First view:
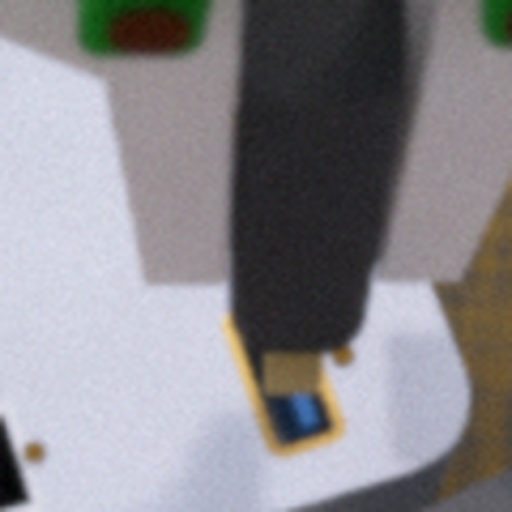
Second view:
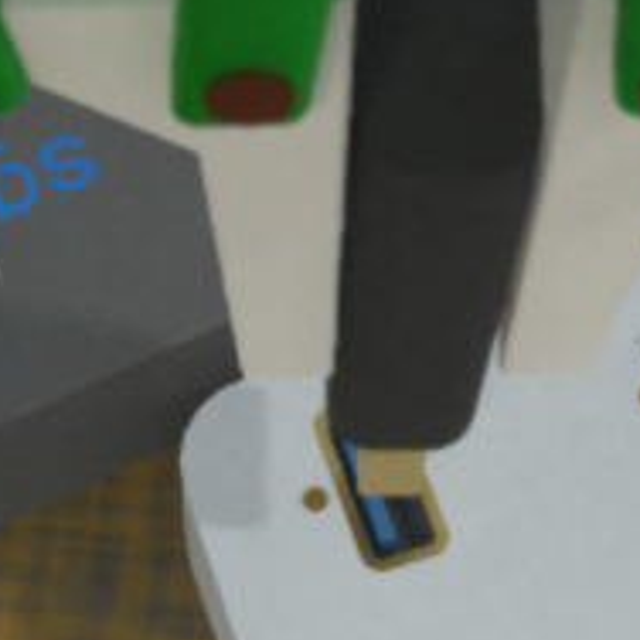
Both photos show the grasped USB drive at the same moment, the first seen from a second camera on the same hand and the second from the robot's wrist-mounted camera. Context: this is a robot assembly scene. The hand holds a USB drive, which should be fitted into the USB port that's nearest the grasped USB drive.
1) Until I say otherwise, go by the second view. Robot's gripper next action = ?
Roll the USB drive 18.0° anticlockwise, as seen from its top. Then guide it straight in.
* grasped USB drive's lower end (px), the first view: x=290, y=327
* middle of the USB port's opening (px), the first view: x=283, y=375
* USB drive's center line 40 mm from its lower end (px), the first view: x=313, y=79
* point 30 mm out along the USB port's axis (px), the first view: x=301, y=222
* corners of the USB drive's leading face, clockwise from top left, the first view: x=262, y=261, x=316, y=260, x=320, y=394, x=264, y=395
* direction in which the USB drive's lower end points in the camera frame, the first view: [0.10, 0.31, 0.95]
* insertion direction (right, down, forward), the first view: [0.09, 0.31, 0.95]
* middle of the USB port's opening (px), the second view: x=380, y=480
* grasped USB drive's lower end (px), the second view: x=387, y=421
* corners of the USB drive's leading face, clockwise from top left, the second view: x=355, y=349, x=415, y=348, x=419, y=496, x=358, y=496
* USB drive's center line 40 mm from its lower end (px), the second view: x=433, y=148
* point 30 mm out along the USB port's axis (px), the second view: x=404, y=314
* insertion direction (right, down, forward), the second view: [0.07, 0.31, 0.95]
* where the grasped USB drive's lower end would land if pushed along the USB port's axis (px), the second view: x=379, y=477
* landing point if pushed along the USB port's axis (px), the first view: x=284, y=377
